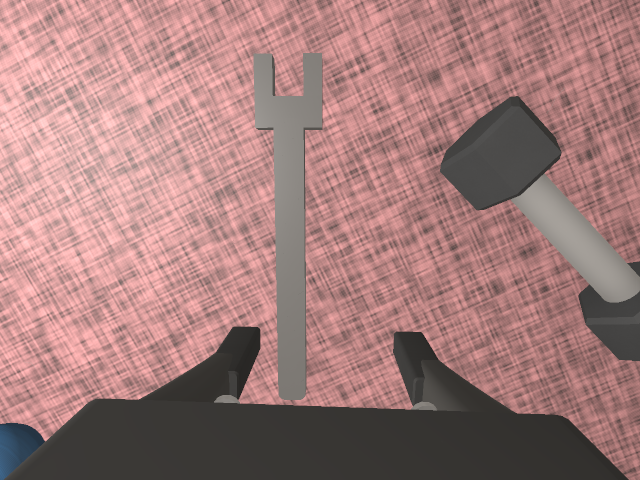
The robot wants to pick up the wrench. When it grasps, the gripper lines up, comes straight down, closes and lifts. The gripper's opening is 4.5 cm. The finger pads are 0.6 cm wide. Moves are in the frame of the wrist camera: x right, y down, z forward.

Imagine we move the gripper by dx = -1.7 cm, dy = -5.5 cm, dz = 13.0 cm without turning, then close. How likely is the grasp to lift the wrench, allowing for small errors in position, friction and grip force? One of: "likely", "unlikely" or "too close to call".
too close to call
